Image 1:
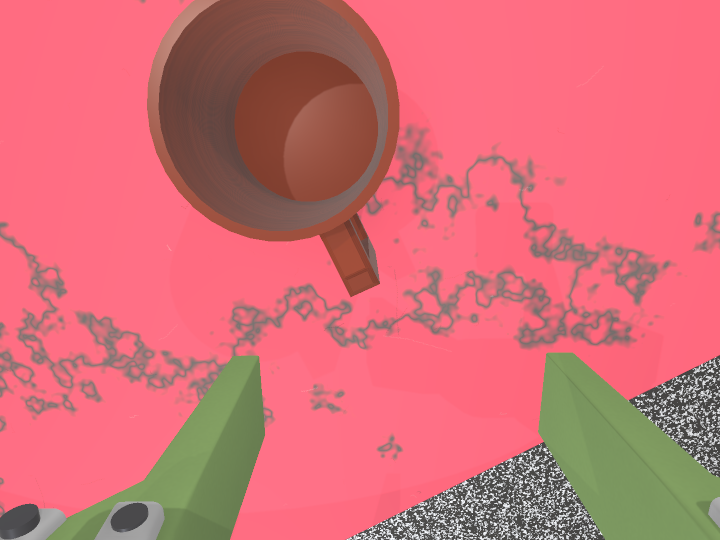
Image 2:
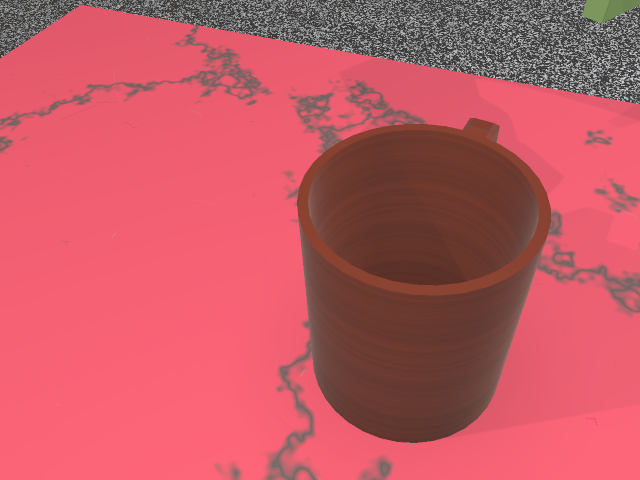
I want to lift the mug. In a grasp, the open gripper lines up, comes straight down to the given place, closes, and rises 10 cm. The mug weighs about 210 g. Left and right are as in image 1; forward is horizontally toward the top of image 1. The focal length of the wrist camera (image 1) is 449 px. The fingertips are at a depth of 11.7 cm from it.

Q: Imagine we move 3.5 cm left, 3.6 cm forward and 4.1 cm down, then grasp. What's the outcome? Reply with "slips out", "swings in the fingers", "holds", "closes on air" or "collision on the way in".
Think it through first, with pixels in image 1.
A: Open fingertips: [175, 232] and [396, 229]
Their height above the table: 8.7 cm
Way in: clear.
The fingers overlap it by 0.2 cm from their tips.
They meet a corner or a slope.
That's too steep for friction to hold.
Answer: slips out

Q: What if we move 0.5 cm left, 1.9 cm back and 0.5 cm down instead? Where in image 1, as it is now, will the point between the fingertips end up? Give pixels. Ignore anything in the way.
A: [380, 444]

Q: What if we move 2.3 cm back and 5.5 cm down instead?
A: [388, 373]
